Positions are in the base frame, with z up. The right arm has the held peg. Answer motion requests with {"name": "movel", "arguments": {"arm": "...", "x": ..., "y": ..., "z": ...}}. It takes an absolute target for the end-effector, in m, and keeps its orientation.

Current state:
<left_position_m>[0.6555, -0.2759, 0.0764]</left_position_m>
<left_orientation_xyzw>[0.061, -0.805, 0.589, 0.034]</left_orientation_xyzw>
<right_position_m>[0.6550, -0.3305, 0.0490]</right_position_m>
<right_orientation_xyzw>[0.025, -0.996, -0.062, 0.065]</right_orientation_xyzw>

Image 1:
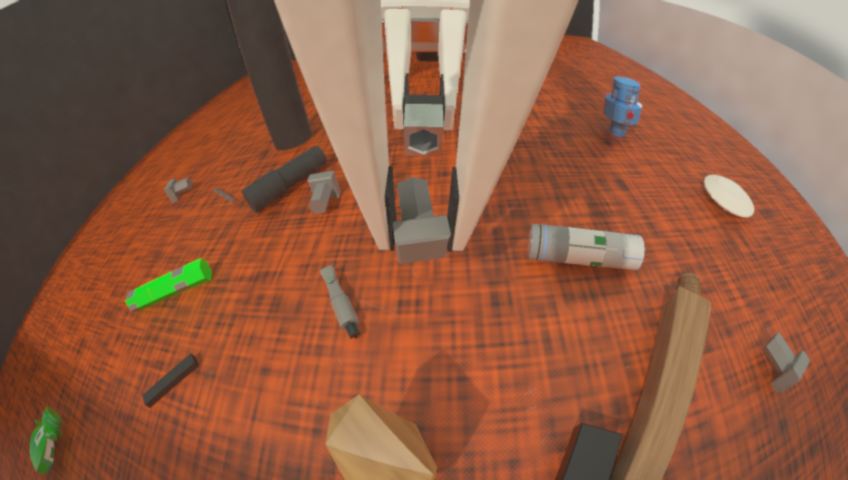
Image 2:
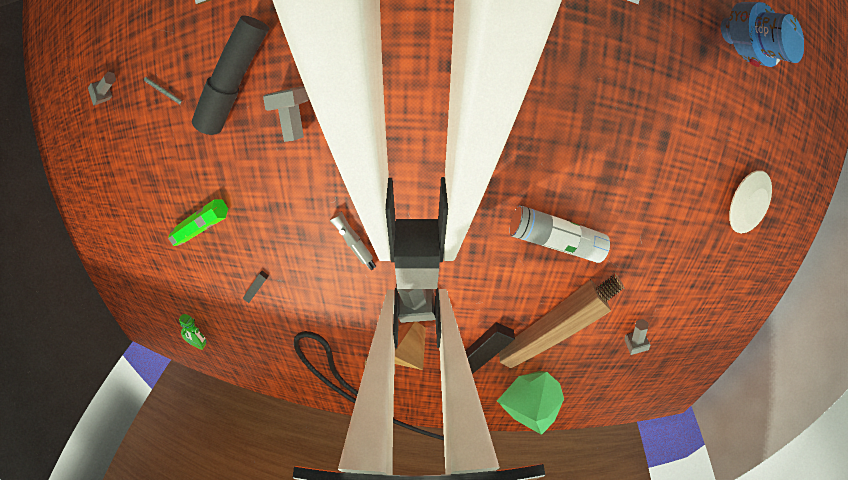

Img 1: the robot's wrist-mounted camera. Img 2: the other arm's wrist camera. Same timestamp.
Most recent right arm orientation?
[0.025, -0.996, -0.062, 0.065]

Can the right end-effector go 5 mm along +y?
{"name": "movel", "arguments": {"arm": "right", "x": 0.6550, "y": -0.3255, "z": 0.0490}}
